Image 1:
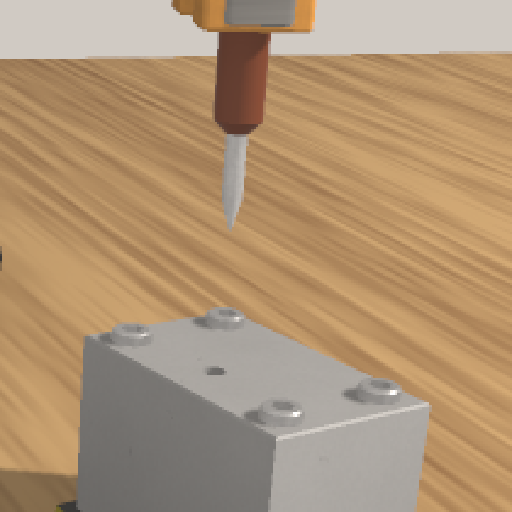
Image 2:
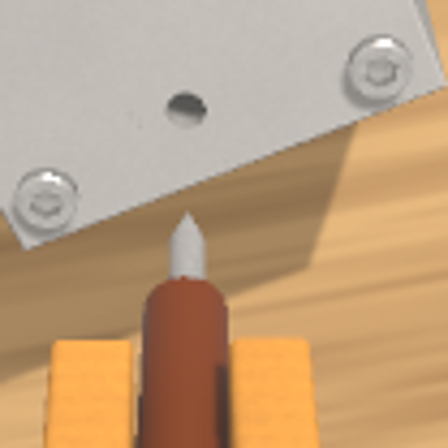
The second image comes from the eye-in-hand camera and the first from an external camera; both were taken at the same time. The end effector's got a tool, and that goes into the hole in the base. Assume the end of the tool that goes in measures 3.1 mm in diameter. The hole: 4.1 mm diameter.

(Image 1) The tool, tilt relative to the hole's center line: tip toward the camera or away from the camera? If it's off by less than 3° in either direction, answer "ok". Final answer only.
ok
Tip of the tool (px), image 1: (229, 229)
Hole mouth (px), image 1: (212, 371)
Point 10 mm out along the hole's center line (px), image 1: (217, 308)
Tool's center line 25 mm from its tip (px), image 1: (242, 56)
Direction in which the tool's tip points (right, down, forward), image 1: [-0.05, 0.92, 0.40]
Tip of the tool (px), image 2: (187, 215)
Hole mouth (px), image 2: (185, 110)
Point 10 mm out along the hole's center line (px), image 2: (186, 158)
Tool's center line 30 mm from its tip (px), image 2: (183, 409)
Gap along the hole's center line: 22.2 mm
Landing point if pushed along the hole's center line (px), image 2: (185, 103)
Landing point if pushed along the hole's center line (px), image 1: (217, 371)
